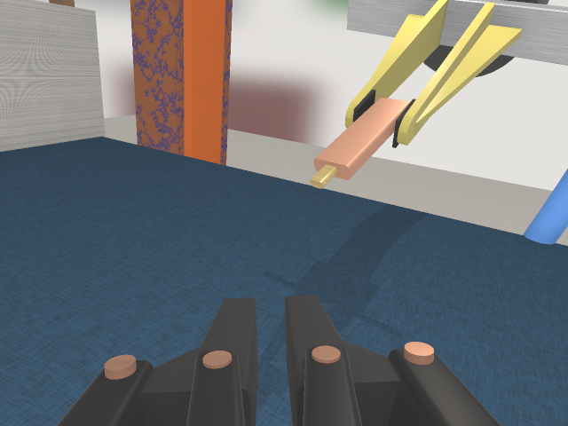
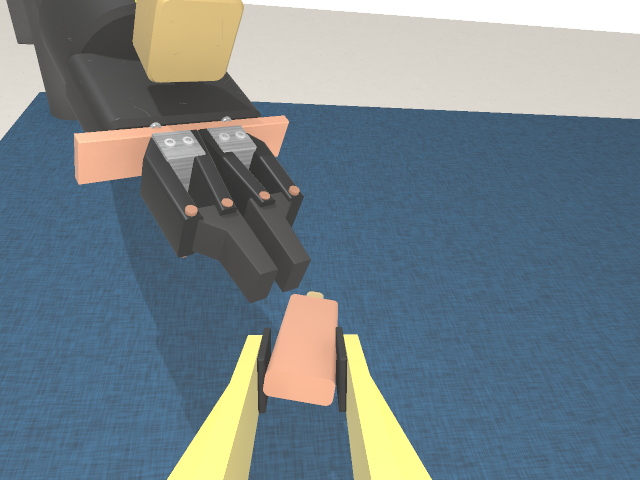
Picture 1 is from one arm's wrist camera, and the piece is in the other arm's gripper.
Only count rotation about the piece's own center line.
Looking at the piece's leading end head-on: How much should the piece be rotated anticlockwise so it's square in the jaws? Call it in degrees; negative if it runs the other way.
-9

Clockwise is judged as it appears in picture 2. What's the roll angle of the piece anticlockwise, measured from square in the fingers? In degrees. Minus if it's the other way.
-9
